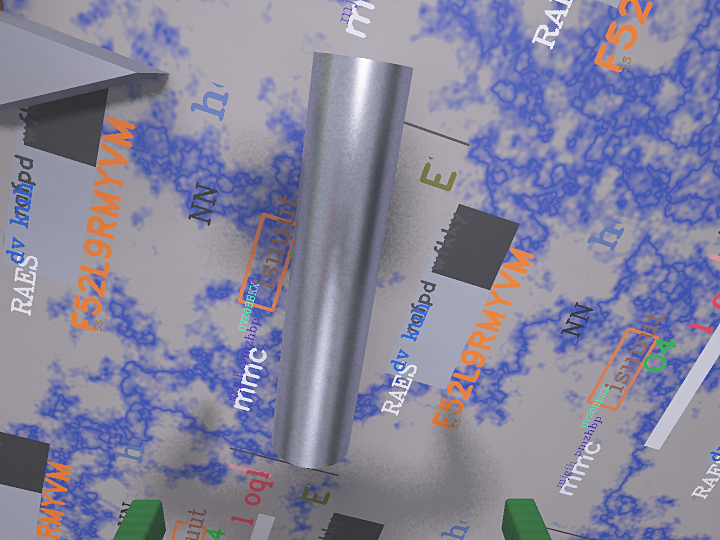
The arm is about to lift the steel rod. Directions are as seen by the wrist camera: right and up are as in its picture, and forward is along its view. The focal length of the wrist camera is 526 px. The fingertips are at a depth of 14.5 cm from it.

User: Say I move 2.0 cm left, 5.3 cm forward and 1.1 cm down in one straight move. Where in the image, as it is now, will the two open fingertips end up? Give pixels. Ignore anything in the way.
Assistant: (163, 479) and (411, 478)

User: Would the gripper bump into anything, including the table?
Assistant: No.

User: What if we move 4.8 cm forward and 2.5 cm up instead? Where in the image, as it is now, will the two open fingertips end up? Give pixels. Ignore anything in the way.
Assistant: (213, 385) and (467, 385)

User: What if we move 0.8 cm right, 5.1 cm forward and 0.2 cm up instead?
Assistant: (238, 444) and (487, 444)

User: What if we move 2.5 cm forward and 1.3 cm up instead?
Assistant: (193, 437) and (481, 437)

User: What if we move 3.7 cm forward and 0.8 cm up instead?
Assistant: (204, 442) and (473, 442)

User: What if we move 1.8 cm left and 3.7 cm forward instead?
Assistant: (152, 465) and (422, 465)
